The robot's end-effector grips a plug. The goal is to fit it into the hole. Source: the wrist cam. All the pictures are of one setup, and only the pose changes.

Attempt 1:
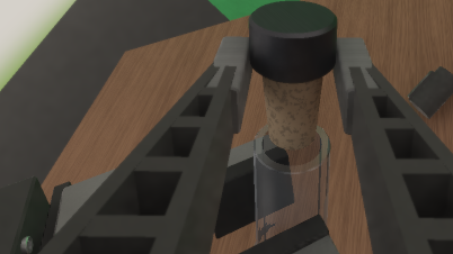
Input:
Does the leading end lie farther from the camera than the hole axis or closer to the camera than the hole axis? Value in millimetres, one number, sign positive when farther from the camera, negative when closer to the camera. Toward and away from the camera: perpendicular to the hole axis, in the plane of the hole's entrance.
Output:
3.7

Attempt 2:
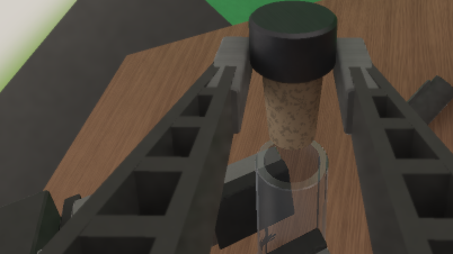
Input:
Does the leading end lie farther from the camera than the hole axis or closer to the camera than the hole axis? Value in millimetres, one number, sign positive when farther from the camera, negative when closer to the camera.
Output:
0.0

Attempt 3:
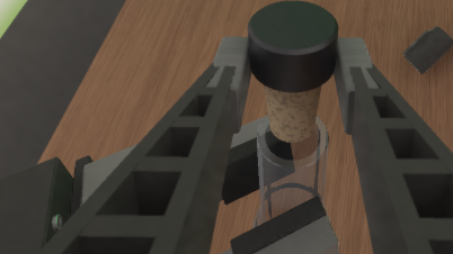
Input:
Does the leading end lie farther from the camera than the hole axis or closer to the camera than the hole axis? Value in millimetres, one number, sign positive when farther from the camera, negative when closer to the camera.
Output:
1.7

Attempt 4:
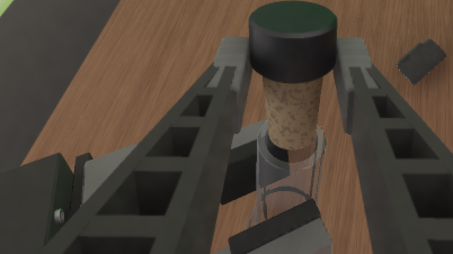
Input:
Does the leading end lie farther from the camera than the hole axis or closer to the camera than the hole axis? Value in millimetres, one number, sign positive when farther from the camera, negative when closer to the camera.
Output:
-6.4

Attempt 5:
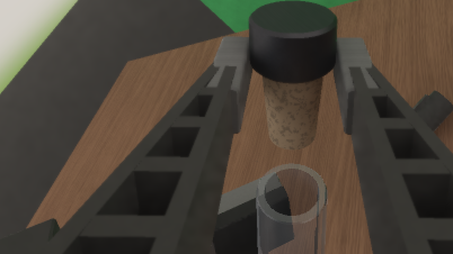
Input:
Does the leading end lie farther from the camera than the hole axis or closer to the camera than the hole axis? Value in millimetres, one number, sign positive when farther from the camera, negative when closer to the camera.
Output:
0.0

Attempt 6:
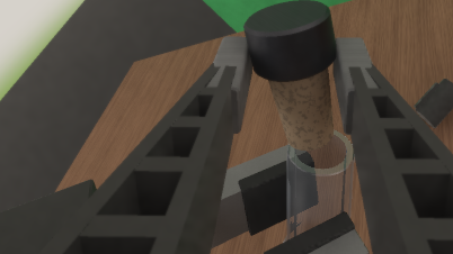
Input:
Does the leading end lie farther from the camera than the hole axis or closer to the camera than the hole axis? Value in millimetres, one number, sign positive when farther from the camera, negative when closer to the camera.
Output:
-12.4

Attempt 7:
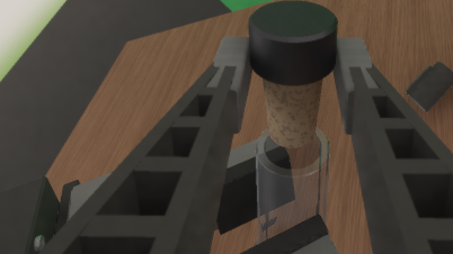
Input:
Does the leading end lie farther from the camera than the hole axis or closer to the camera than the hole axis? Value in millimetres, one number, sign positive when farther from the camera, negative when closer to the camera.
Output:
1.9

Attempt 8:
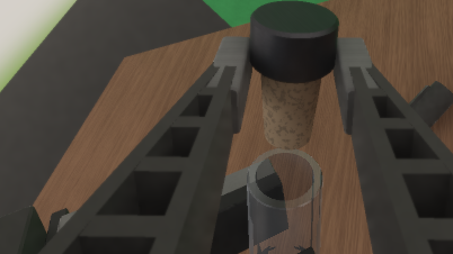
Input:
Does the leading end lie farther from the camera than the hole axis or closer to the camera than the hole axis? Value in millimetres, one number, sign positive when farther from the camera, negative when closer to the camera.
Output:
5.0
